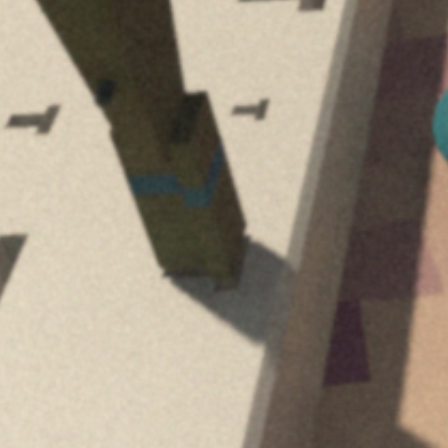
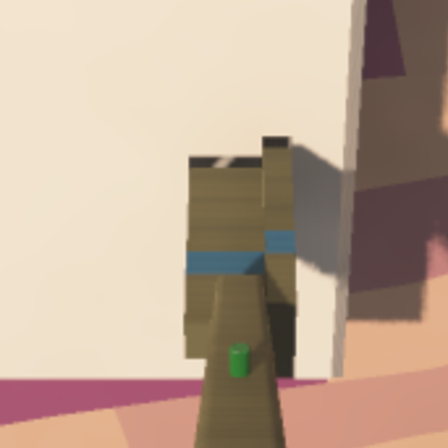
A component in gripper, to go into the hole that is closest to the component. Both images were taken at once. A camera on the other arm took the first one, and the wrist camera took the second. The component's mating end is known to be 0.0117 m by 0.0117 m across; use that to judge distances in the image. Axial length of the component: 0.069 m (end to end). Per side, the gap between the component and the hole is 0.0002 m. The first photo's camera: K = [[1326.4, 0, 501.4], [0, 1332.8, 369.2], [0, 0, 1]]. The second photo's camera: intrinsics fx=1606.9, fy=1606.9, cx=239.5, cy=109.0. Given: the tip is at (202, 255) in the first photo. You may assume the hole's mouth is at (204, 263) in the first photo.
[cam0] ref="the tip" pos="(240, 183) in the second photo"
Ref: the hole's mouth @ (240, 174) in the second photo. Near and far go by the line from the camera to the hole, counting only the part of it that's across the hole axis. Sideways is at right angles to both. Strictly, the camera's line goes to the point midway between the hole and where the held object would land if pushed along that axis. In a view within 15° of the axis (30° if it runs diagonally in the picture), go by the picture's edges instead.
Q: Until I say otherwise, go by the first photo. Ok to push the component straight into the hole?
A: Yes. It's lined up and straight, so guide it straight in.
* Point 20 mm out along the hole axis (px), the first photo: (167, 154)
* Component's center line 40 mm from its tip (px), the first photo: (120, 14)
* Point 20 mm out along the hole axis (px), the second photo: (240, 300)
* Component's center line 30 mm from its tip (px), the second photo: (240, 383)
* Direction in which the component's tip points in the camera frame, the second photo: [0.00, -0.65, 0.76]
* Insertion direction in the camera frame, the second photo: [0.00, -0.65, 0.76]
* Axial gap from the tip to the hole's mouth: 1.5 mm
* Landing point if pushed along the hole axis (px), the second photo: (240, 174)
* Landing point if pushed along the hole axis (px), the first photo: (204, 263)
